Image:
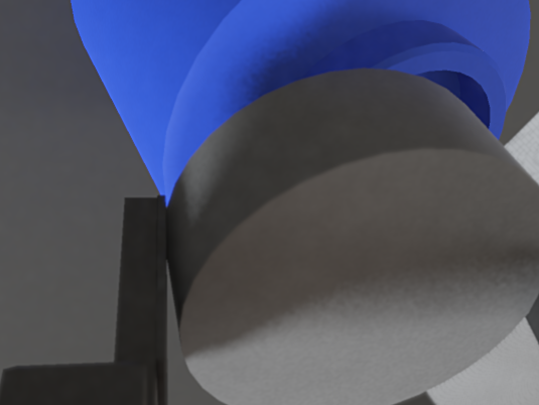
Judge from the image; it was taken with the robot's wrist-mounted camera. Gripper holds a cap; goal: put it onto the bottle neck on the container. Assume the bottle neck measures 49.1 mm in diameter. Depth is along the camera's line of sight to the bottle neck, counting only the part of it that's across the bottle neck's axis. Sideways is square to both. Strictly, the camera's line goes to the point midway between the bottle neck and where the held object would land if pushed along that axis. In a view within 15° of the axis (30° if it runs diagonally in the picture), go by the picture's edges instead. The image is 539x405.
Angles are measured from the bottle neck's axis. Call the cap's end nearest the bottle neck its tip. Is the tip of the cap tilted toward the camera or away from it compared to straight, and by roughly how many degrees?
Away from the camera, 10°
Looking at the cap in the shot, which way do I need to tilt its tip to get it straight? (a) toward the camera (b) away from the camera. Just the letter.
a
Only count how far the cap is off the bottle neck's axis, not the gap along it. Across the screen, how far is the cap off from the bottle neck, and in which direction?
14.2 mm to the left
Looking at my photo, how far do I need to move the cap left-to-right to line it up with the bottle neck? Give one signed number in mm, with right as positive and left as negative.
+14.2 mm
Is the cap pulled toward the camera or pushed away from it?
pulled
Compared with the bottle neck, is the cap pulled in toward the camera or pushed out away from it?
Pulled in
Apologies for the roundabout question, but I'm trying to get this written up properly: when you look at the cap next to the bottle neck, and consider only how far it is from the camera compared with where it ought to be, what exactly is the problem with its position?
It's too close to the camera
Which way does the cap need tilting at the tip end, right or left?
Left
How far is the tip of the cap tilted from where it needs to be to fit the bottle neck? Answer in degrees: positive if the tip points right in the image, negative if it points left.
+8°
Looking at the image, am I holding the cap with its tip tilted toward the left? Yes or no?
No
